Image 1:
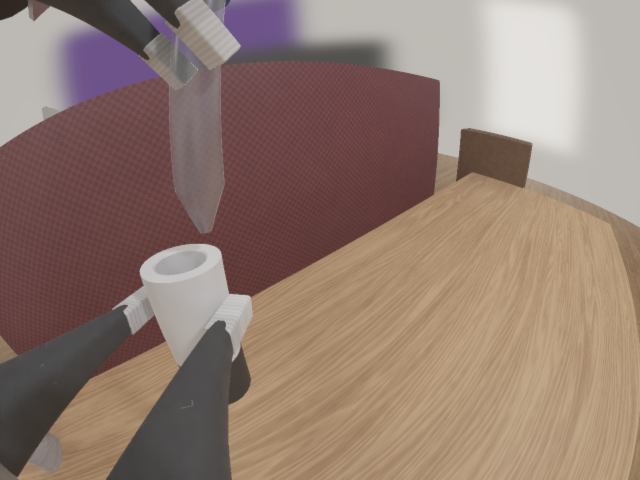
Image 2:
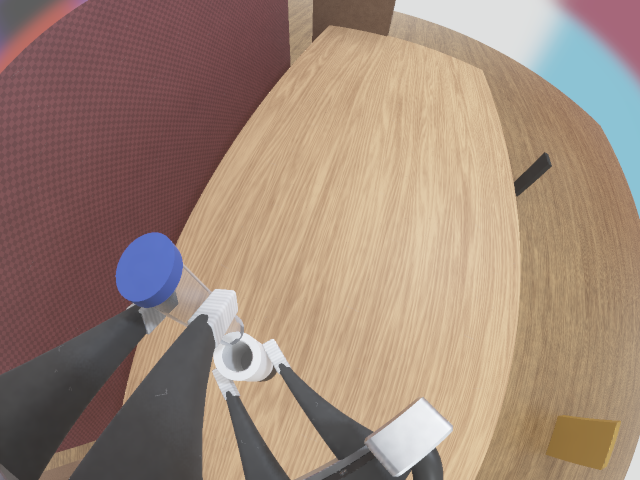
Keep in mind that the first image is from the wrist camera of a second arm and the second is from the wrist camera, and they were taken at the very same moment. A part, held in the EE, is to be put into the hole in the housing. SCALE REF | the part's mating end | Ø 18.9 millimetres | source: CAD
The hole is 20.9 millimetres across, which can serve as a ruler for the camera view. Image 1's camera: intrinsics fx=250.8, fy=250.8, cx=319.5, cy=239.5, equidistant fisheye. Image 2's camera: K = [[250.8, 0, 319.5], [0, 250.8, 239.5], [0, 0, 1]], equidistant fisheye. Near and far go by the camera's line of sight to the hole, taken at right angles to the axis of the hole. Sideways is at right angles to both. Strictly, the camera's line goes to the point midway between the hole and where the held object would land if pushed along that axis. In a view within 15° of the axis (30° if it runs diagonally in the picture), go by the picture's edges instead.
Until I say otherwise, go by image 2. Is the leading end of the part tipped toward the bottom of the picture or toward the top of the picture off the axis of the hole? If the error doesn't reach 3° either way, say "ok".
ok
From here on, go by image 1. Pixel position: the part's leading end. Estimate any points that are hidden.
(205, 231)
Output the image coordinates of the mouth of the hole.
(179, 260)
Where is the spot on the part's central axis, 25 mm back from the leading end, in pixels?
(197, 165)
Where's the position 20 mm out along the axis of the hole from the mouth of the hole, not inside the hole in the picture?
(169, 208)
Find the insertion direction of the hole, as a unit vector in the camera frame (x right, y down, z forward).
[0.01, 0.93, 0.37]
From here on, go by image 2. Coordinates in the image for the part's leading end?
(237, 335)
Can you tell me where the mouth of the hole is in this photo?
(236, 355)
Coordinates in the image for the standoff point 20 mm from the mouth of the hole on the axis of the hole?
(225, 351)
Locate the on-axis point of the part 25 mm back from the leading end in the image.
(223, 326)
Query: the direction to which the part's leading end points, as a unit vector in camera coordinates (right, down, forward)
[0.00, 0.53, 0.85]
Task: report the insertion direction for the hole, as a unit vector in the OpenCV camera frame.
[0.00, 0.53, 0.85]
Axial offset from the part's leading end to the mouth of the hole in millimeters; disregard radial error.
8 mm
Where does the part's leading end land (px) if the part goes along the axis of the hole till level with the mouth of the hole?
(241, 337)
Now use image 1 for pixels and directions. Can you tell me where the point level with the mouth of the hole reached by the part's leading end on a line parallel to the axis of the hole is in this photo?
(209, 250)
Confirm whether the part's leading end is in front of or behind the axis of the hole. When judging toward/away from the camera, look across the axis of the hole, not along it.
Behind
